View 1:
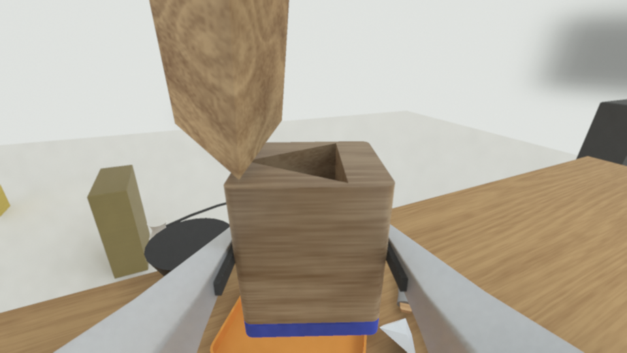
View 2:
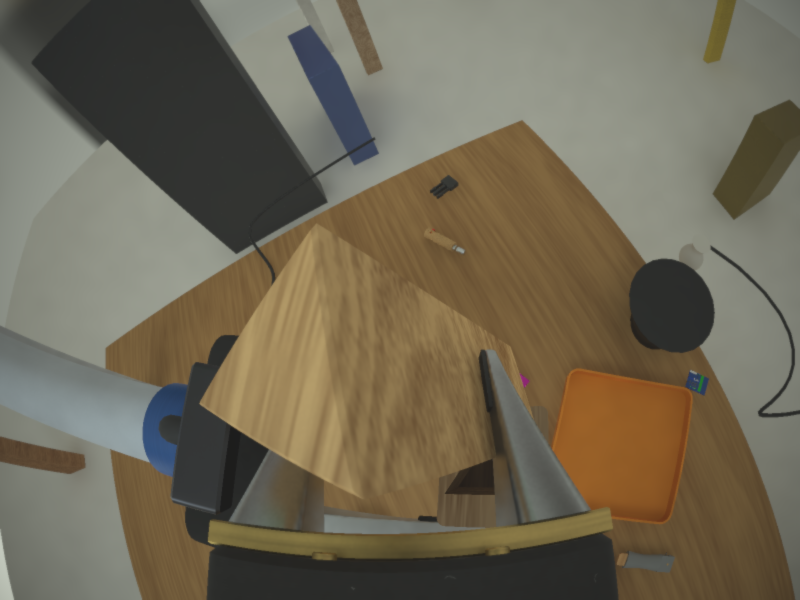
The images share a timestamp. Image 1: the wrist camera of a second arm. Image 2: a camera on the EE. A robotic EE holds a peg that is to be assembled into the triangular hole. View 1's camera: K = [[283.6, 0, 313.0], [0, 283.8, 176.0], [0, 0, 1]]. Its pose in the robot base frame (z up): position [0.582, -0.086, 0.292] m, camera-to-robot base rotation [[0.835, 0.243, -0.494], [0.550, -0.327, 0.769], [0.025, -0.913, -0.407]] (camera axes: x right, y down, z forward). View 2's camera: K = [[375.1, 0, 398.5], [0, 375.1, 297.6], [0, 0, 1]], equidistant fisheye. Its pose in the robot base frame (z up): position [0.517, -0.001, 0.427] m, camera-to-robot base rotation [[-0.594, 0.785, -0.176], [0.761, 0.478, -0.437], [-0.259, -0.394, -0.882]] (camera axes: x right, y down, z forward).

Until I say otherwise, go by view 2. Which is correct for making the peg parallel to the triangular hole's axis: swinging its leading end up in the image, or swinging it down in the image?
Down
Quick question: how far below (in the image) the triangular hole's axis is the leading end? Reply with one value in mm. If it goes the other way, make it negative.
-29.0
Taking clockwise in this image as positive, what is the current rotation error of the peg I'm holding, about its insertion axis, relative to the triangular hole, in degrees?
+14.1°
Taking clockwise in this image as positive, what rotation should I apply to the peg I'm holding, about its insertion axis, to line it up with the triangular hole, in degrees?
-14.1°
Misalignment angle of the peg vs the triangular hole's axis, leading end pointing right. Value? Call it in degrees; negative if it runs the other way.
+16.3
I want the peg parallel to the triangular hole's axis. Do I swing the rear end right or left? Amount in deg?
Right, 16.3 degrees
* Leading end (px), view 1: (233,139)
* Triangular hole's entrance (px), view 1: (309,160)
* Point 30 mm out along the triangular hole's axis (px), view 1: (308,79)
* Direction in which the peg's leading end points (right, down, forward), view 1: [-0.12, 0.76, 0.63]
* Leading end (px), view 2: (499,401)
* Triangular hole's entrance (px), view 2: (493,467)
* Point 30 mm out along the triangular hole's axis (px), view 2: (492,468)
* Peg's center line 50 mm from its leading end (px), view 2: (456,397)
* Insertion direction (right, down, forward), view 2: [0.25, 0.42, 0.87]
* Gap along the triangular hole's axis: 8.0 mm
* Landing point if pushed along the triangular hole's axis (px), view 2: (499,404)
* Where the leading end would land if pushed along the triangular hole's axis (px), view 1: (235,159)
